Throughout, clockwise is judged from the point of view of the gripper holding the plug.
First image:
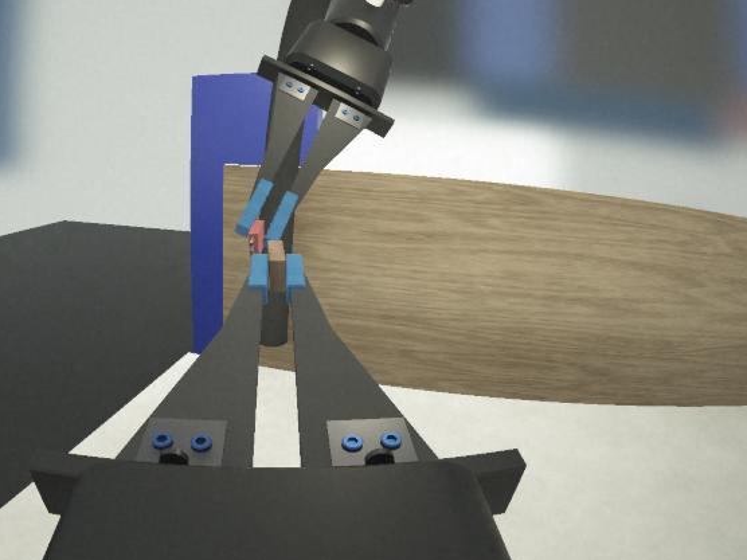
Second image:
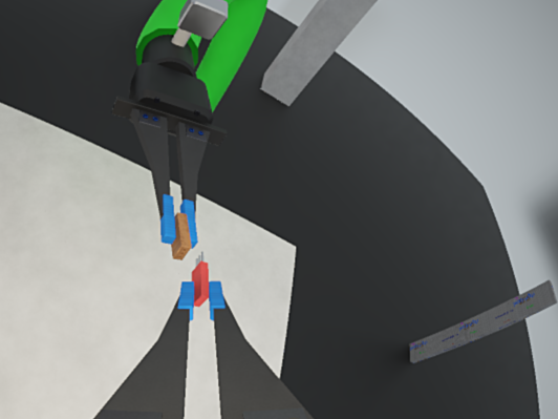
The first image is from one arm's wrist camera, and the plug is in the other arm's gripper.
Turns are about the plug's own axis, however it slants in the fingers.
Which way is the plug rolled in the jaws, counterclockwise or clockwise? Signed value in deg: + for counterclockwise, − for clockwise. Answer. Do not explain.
-27
